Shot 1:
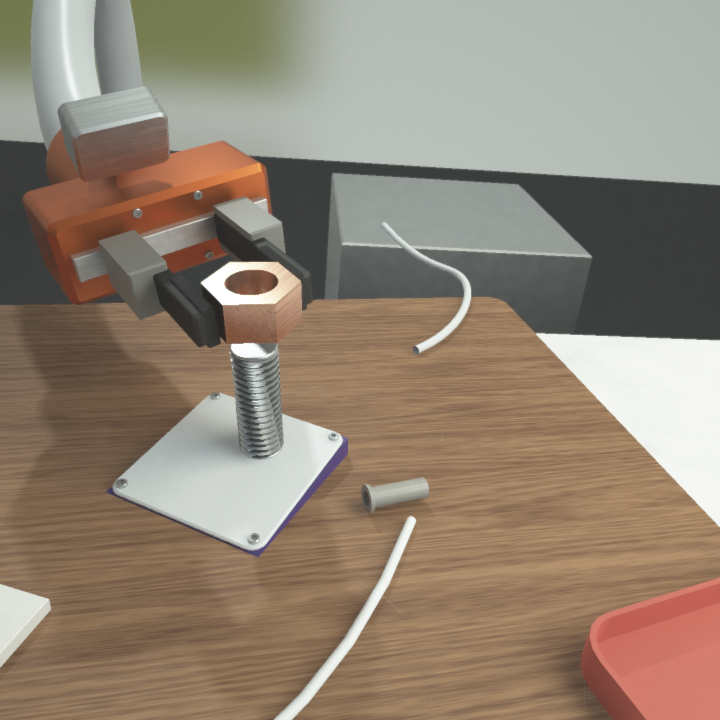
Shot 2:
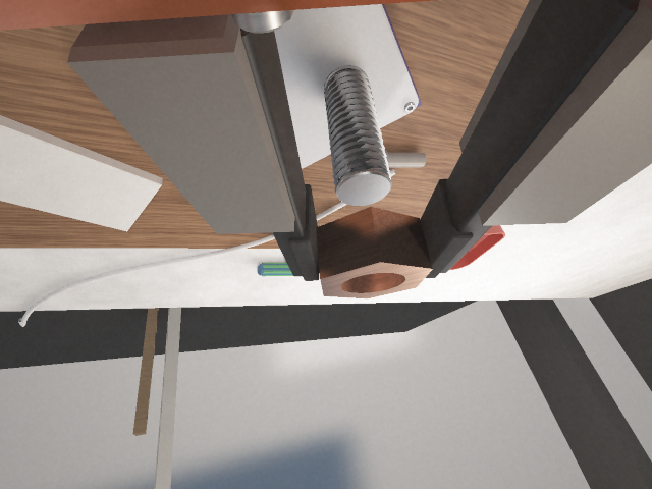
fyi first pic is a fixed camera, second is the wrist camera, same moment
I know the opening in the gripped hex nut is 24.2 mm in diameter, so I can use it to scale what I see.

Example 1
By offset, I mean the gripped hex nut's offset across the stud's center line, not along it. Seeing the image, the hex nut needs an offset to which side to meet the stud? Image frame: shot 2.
The right

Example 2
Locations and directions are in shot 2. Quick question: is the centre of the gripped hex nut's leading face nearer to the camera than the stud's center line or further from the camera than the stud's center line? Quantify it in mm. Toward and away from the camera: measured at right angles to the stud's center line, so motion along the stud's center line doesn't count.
5.5 mm further

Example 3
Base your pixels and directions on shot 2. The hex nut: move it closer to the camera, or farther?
Closer
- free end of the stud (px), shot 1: (253, 345)
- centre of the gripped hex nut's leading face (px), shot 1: (254, 320)
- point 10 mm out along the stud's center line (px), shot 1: (252, 327)
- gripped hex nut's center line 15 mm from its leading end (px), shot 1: (252, 292)
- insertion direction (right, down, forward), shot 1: [-0.02, 0.82, 0.58]
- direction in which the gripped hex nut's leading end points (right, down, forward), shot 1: [-0.02, 0.82, 0.58]
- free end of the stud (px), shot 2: (363, 191)
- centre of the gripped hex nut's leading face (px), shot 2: (365, 235)
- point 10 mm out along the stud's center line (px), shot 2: (367, 211)
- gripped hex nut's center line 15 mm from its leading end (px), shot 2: (370, 270)
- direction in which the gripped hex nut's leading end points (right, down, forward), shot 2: [-0.08, -0.90, 0.43]
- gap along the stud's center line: 17.6 mm
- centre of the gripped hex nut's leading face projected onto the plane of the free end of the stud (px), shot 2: (359, 199)
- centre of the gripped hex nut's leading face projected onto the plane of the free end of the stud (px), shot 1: (256, 352)
